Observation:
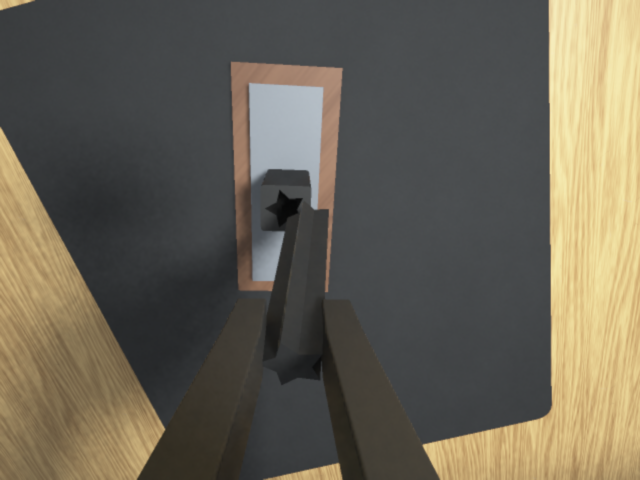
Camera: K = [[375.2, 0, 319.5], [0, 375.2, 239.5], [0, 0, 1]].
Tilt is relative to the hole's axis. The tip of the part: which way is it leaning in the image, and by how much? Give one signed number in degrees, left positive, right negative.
-5.0°

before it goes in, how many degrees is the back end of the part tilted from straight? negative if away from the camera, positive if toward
-13.8°

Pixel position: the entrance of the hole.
(285, 209)

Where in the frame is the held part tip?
(310, 219)

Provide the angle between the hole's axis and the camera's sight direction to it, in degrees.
17.1°

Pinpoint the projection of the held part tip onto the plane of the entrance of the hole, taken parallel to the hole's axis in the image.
(309, 206)
